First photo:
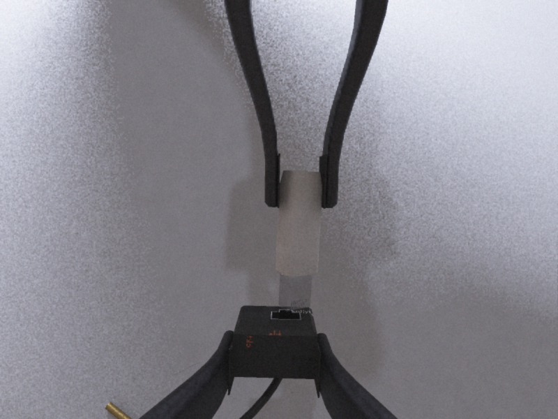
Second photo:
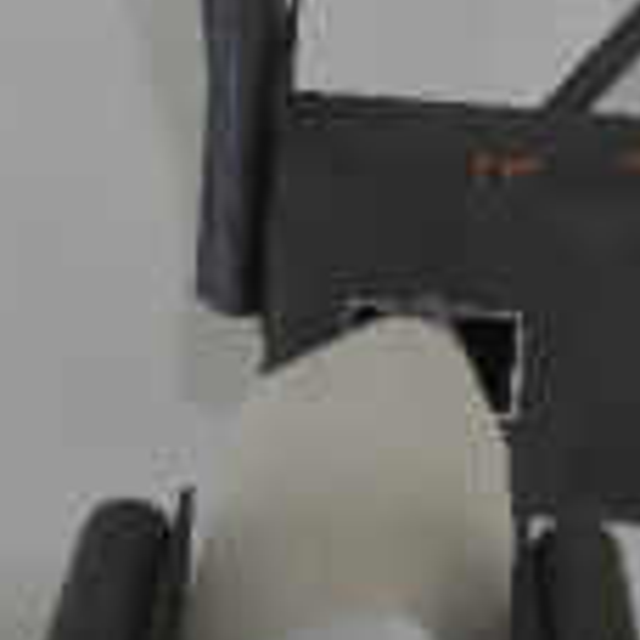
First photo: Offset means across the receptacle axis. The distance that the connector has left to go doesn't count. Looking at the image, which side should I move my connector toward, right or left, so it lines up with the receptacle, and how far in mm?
Left, 3.5 mm

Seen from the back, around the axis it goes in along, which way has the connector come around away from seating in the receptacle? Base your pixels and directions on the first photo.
Counterclockwise

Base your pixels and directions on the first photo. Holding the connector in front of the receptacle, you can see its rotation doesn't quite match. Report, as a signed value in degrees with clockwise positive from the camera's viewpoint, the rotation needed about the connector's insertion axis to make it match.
+30 degrees
